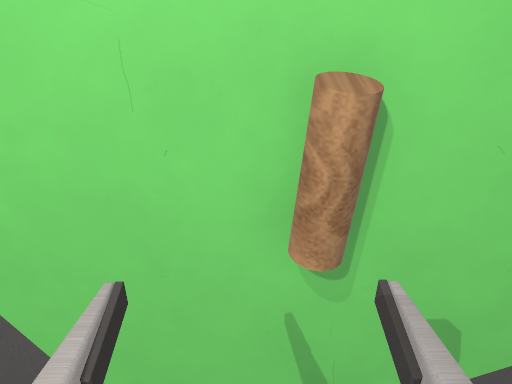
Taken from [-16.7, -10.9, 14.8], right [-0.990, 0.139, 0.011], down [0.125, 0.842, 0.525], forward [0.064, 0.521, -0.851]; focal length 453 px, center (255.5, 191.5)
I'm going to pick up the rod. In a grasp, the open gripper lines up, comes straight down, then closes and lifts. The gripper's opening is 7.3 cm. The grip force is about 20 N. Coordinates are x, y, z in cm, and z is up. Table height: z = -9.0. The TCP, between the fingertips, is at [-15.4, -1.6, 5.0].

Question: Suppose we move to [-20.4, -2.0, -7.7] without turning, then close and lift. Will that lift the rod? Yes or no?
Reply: Yes

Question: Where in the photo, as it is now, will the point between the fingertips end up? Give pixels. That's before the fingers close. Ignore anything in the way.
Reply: [346, 99]

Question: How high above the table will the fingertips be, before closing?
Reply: 1.3 cm

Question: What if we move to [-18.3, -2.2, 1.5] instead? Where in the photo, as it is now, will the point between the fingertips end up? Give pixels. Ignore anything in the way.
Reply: [332, 196]

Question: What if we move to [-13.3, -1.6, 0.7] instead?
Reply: [195, 215]
